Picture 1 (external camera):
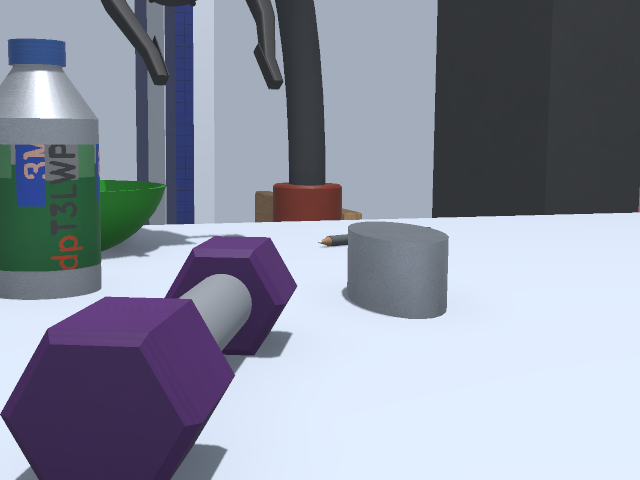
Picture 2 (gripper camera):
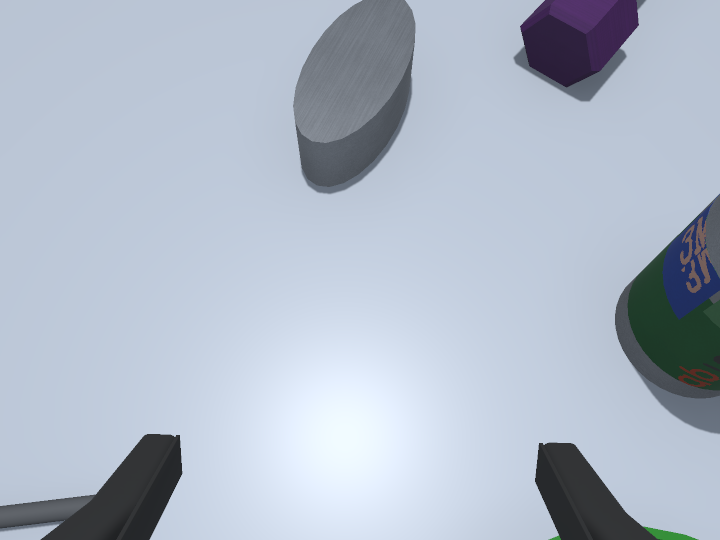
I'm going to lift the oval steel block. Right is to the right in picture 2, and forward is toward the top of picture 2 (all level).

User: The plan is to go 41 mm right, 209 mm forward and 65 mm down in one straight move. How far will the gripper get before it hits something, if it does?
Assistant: All the way
